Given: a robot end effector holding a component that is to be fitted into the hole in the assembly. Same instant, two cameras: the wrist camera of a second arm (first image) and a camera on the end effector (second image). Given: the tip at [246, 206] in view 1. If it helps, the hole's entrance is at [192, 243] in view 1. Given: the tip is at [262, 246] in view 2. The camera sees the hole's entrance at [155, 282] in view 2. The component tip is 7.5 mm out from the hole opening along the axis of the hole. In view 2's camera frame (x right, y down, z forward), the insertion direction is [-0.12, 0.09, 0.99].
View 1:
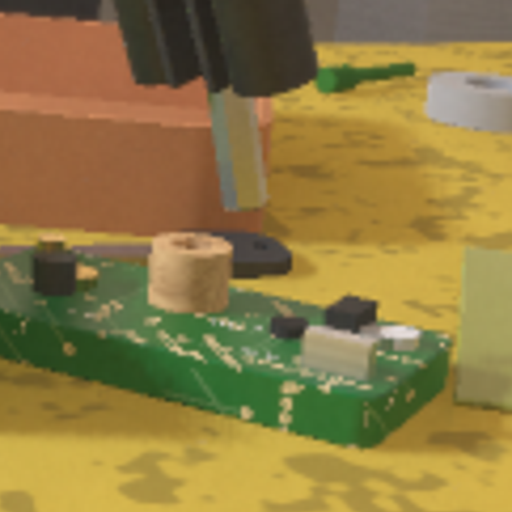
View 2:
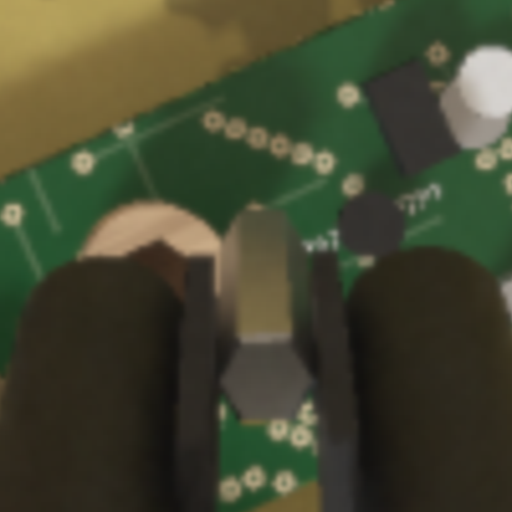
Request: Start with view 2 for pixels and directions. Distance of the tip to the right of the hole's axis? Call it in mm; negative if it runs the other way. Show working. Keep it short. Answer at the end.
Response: Tip at [262, 246], hole at [155, 282]
Gap along the axis ≈ 7.5 mm
Pushed straight in, it lands at [252, 241]
Its miss has a component of 96.2 px to the right
Scale that way ≈ 12.3 px/mm
Offset = 96.2 / 12.3 = 7.8 mm
Final answer: +7.8
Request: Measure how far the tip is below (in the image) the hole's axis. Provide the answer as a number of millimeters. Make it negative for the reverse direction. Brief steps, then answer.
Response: Tip at [262, 246], hole at [155, 282]
Gap along the axis ≈ 7.5 mm
Pushed straight in, it lands at [252, 241]
Its miss has a component of 40.3 px toward the top of the picture
Scale that way ≈ 12.47 px/mm
Offset = 40.3 / 12.47 = 3.2 mm
Final answer: -3.2
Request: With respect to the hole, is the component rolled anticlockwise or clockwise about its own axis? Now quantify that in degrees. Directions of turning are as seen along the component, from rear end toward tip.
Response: Clockwise, 22°
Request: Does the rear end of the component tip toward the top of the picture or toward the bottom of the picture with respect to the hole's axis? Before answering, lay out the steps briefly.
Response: Tip at [262, 246]
30 mm back along its center line: [265, 366]
If it were straight, that would be at [312, 272]
The difference has a component of 94.5 px toward the bottom of the picture
At about 15.61 px/mm, that's 94.5 / 15.61 = 6.1 mm
Its rear end leans asin(6.1 / 30) = 12° that way, so its tip points toward the top of the picture
Final answer: Down
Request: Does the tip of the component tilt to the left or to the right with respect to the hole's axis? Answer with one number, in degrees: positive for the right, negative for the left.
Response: +6
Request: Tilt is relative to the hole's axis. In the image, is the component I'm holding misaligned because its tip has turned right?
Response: Yes
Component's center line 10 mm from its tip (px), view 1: [237, 140]
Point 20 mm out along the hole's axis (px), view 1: [203, 112]
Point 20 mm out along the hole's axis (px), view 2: [173, 302]
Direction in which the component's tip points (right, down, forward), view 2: [-0.02, -0.11, 0.99]
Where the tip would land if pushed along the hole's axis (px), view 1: [241, 255]
